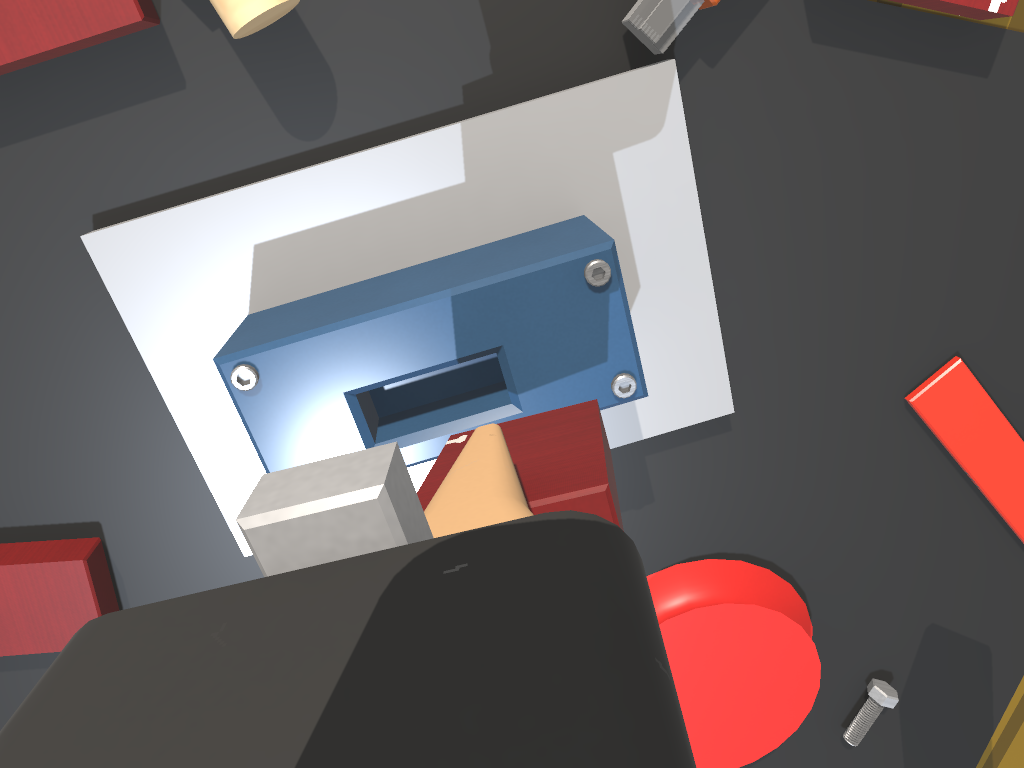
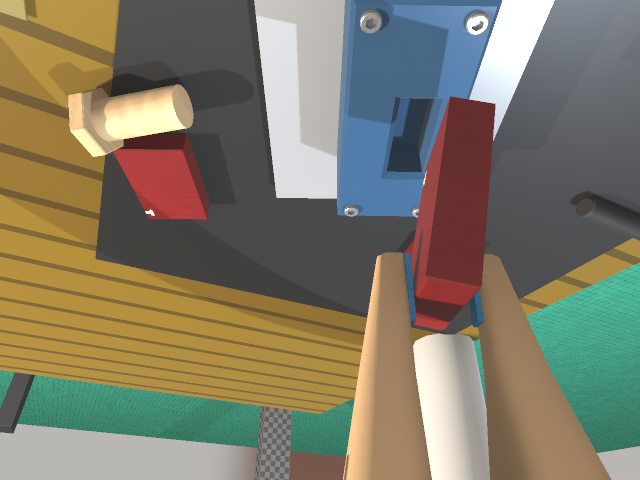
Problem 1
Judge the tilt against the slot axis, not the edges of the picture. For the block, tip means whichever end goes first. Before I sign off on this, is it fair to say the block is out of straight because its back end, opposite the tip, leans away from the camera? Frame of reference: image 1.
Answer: No
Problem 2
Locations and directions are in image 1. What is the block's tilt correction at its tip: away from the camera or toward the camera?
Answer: The tip needs 11° toward the camera.
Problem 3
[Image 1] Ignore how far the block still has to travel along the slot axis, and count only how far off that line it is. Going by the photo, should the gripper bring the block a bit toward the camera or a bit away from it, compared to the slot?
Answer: A bit toward the camera, 4.7 mm.
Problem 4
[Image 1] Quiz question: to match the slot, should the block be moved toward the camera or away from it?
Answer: Toward it
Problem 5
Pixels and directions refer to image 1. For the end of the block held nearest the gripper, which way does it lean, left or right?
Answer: left
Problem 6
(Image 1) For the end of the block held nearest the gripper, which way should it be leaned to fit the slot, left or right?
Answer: right
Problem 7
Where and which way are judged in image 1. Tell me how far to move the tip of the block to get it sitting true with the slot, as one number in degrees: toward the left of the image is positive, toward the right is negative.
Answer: 9°
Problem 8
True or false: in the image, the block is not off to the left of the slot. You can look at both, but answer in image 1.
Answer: True
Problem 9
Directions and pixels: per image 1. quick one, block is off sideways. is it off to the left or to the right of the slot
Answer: to the right
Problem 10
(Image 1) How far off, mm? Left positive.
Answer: -19.4 mm
